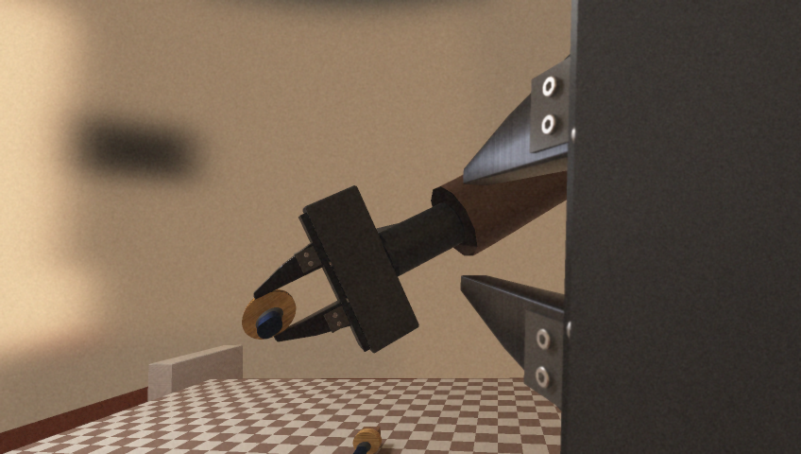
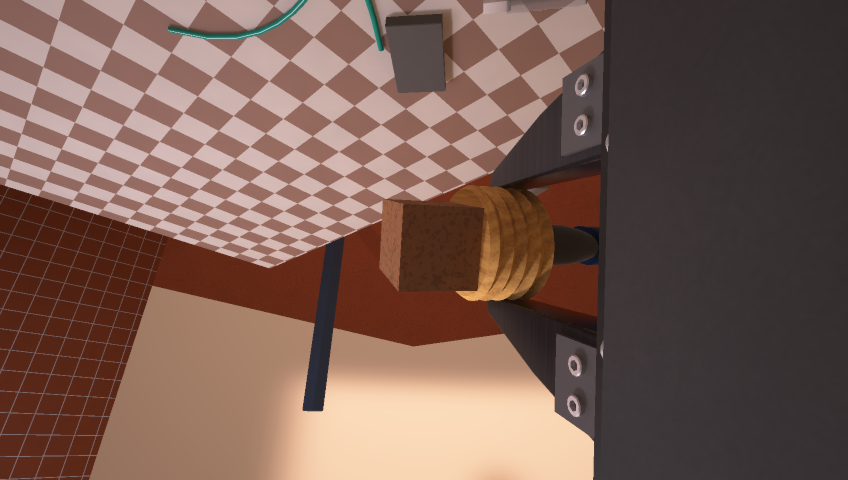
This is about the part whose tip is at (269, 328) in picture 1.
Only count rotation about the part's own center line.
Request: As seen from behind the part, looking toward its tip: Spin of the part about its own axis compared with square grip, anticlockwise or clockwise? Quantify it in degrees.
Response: 7.8° clockwise

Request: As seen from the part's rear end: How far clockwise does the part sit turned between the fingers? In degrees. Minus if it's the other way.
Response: 7.8

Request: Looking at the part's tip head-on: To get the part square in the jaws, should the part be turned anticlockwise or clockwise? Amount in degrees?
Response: 7.8° clockwise
